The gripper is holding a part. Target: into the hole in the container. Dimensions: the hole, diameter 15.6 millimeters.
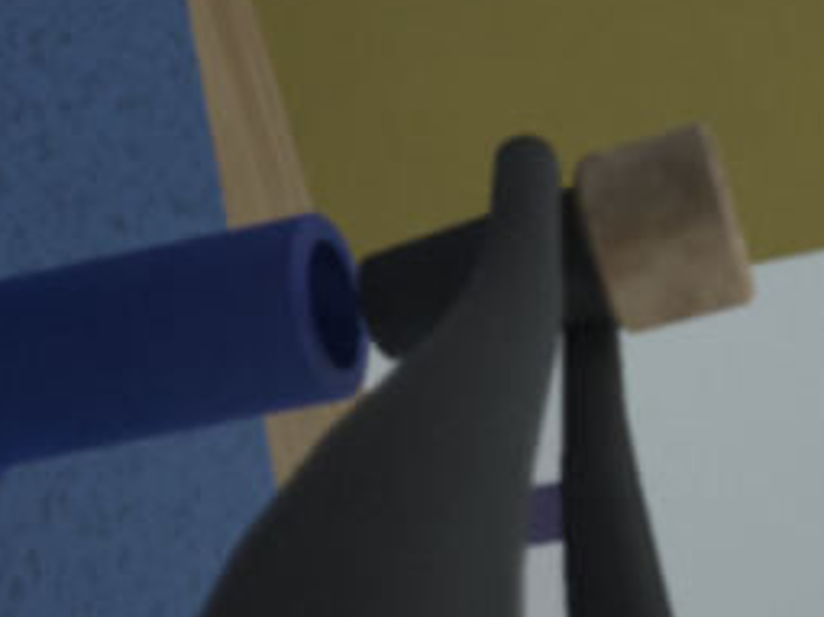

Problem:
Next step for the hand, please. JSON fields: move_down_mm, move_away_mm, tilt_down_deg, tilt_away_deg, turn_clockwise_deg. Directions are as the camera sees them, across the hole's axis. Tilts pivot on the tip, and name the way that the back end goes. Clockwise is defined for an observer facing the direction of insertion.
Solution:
{"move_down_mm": -1.4, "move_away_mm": -0.9, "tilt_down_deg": 4, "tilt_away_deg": 3, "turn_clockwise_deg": 0}

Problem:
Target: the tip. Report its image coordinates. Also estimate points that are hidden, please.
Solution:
(381, 308)

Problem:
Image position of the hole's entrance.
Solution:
(335, 304)

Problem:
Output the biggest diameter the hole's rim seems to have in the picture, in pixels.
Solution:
135 px

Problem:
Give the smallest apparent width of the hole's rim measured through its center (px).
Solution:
48 px

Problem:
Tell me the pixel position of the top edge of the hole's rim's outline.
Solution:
(322, 238)

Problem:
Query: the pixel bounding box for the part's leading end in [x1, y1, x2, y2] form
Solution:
[356, 255, 404, 361]

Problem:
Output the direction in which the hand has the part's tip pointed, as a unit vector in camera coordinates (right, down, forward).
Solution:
[-0.95, 0.27, 0.14]

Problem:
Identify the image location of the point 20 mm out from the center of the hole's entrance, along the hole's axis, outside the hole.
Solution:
(503, 270)

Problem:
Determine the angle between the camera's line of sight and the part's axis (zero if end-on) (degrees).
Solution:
69 degrees

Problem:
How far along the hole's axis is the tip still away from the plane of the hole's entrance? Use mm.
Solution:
5 mm

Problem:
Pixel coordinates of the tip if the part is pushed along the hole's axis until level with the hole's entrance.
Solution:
(340, 316)

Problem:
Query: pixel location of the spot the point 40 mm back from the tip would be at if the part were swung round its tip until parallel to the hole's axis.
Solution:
(722, 238)

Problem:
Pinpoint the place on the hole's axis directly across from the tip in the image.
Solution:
(376, 296)
